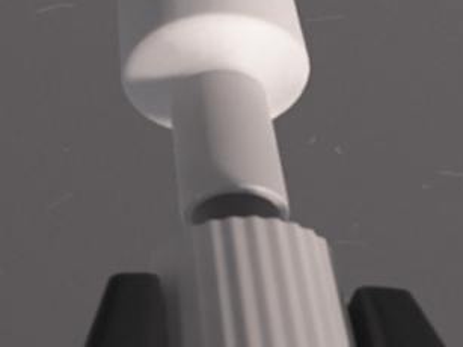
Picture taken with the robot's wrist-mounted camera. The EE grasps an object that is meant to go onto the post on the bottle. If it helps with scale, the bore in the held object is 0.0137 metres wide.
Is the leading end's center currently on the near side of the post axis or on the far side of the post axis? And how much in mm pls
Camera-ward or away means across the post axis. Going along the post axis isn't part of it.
1.0 mm to the near side
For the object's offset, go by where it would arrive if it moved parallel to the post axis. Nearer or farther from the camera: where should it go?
farther
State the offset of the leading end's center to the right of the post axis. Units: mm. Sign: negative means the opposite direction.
-0.2
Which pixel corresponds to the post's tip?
(235,217)
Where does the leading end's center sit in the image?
(240,267)
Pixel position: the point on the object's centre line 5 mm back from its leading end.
(247,317)
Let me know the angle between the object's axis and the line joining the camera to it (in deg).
62.8
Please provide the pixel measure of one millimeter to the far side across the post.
5.0
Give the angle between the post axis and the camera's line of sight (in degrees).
60.1
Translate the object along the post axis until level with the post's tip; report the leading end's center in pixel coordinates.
(232,212)
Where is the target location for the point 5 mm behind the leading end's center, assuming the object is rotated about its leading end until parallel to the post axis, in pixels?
(248,317)
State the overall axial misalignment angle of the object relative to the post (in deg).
0.2
